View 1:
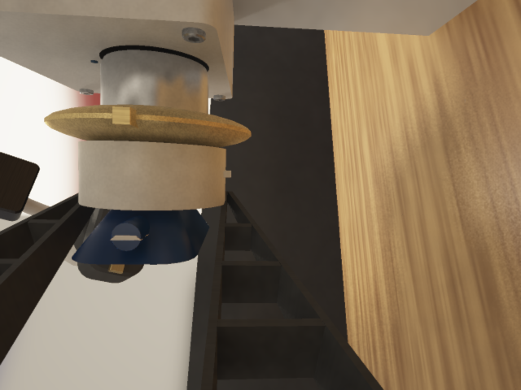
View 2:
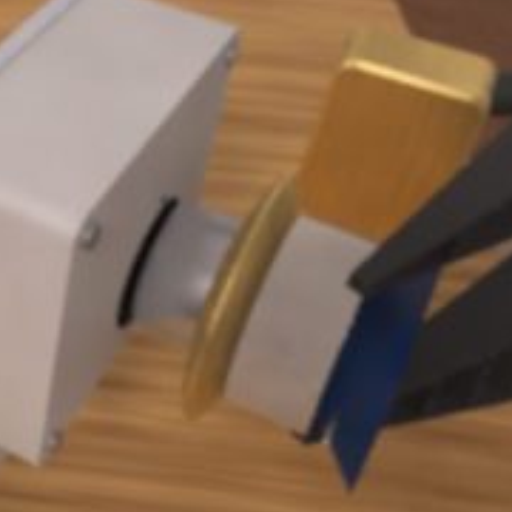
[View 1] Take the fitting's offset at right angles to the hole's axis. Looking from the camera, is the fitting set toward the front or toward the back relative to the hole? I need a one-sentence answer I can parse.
It is set toward the front.
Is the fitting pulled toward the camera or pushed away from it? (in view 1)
pulled
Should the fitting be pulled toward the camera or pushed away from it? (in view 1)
pushed
